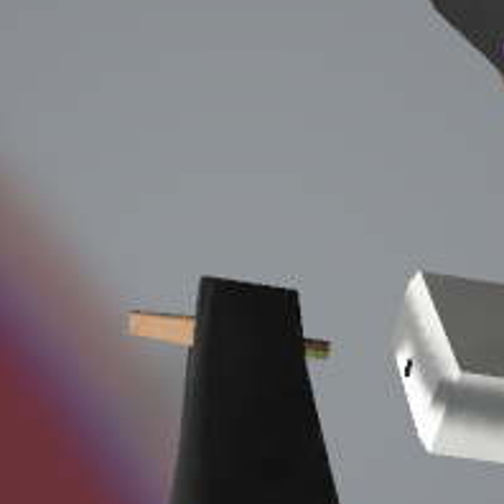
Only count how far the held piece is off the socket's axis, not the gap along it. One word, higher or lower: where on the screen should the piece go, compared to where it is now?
lower
